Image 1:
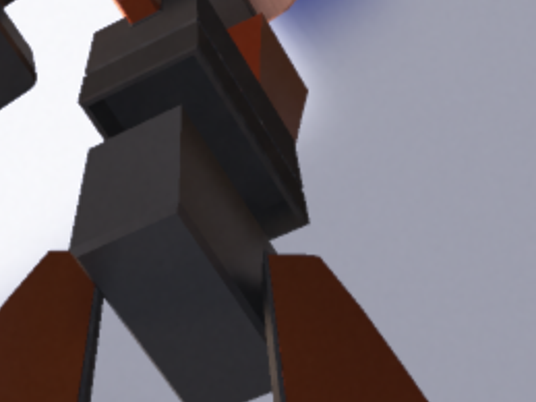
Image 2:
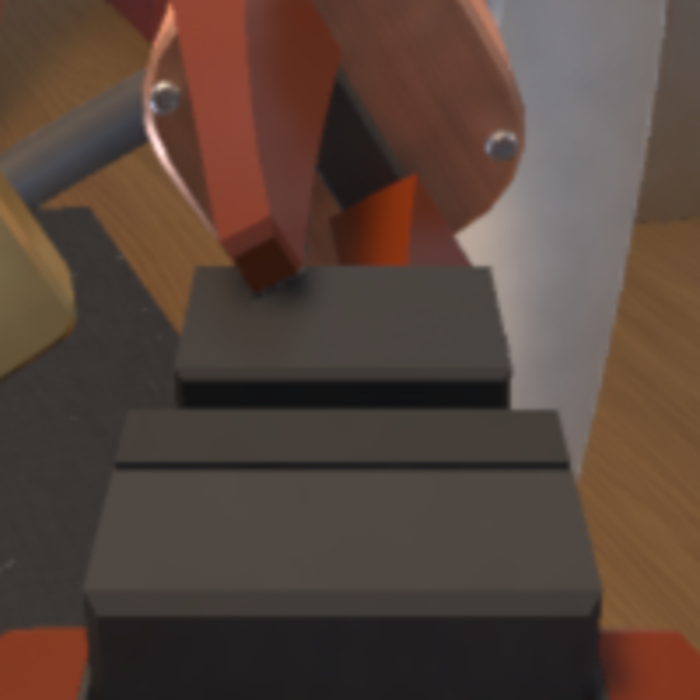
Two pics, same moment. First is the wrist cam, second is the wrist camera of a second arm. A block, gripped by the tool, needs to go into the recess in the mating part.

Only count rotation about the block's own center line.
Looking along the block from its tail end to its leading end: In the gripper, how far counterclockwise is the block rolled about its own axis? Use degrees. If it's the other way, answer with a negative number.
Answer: 29.8
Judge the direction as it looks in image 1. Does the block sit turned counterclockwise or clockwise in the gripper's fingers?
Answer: counterclockwise
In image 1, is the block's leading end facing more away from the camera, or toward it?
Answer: away
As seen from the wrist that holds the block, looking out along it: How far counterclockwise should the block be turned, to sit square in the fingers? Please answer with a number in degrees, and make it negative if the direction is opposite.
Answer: -29.8
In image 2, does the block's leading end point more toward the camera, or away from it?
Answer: toward
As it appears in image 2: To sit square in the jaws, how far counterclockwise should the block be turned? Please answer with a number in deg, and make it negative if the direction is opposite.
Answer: 29.8
